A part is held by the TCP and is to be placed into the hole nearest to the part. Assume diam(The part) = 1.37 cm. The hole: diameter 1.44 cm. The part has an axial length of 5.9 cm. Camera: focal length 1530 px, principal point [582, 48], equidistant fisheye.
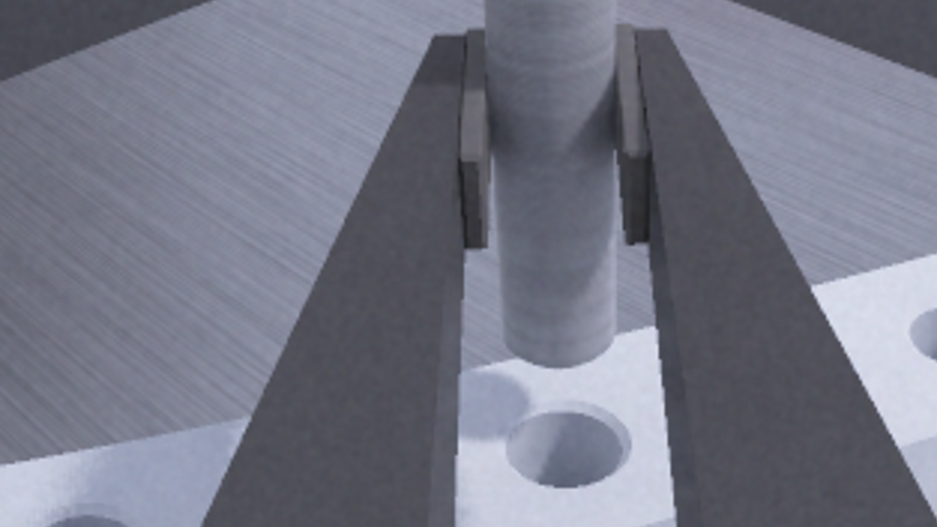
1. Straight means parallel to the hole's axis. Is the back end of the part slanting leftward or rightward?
It slants leftward.

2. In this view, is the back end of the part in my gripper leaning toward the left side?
Yes

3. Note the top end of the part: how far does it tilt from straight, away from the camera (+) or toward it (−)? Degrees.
-3°

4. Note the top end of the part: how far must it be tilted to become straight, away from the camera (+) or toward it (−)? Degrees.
3°

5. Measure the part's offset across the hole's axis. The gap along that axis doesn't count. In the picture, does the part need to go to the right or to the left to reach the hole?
It needs to go to the right.

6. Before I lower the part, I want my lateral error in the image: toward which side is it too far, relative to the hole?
The left.

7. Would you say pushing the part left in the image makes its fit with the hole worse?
Yes

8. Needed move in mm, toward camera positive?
5 mm

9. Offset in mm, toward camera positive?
-5 mm

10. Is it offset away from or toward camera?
Away
